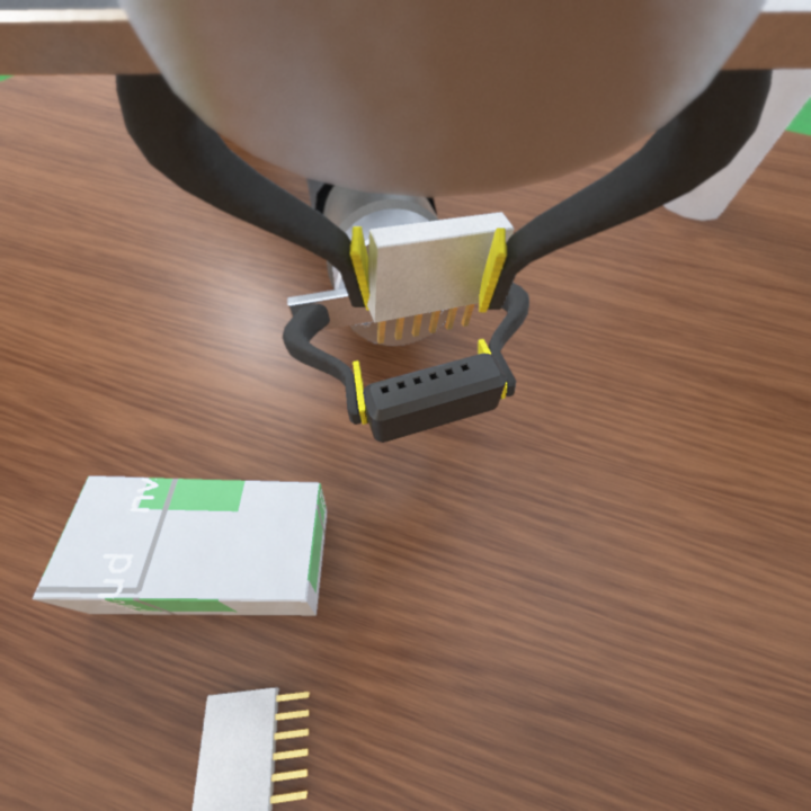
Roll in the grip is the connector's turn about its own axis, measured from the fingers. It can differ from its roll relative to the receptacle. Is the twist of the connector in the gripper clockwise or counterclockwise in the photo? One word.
counterclockwise
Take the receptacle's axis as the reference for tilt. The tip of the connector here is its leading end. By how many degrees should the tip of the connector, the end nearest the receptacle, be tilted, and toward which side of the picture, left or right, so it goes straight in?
6° to the right
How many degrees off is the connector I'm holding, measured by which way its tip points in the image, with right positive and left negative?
-6°
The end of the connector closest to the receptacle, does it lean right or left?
It leans left.
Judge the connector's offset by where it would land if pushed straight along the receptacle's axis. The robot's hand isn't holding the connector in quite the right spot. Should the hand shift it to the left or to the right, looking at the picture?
It should shift it to the right.
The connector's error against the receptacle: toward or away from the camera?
Away
